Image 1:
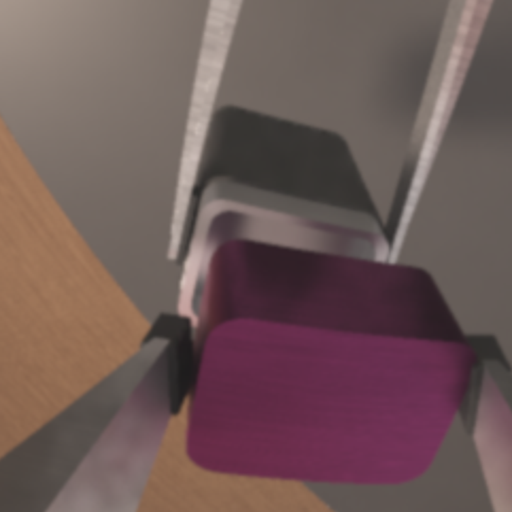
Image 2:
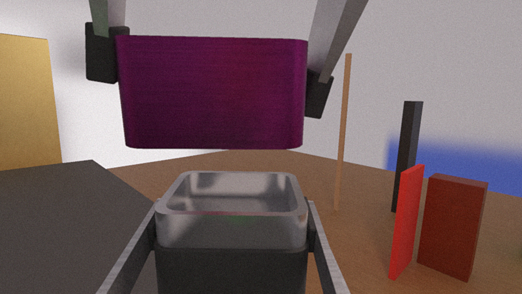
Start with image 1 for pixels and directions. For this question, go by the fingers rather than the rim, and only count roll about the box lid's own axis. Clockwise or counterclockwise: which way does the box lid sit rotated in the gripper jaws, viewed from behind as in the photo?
Clockwise
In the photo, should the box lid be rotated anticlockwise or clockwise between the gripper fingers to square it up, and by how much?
It should be rotated 12° anticlockwise between the fingers.
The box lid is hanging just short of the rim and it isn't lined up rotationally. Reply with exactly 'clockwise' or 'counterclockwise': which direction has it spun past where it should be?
counterclockwise
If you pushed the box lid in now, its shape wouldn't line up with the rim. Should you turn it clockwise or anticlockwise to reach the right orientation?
Turn it clockwise.
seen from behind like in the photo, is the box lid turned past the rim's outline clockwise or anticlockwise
anticlockwise
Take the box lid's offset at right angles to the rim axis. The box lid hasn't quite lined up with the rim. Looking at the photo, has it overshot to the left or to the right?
It has overshot to the right.
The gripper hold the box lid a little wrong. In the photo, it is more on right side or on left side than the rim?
Right side
